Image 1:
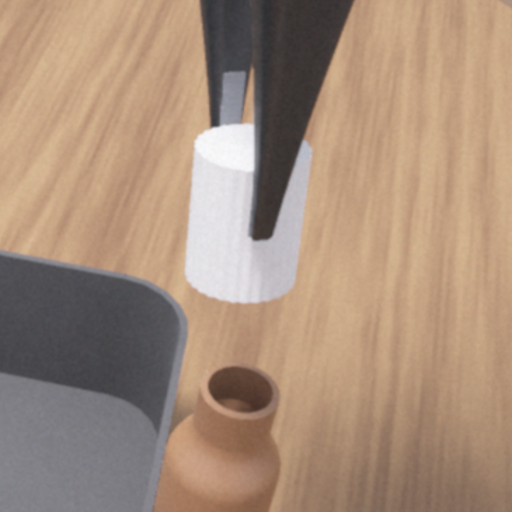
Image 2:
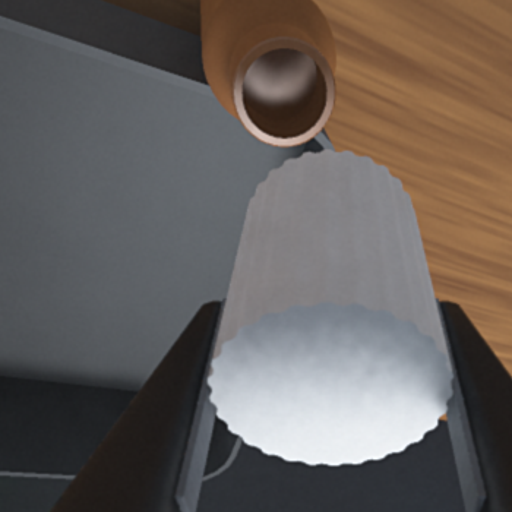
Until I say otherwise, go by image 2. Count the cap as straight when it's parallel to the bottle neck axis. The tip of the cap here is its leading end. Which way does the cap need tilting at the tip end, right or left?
Left

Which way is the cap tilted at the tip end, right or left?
Right

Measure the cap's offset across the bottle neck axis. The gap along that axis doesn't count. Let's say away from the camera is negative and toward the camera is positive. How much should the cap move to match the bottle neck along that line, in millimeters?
+8 mm

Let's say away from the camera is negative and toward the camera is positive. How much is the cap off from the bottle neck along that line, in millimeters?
-8 mm

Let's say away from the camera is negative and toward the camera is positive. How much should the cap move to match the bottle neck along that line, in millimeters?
+8 mm
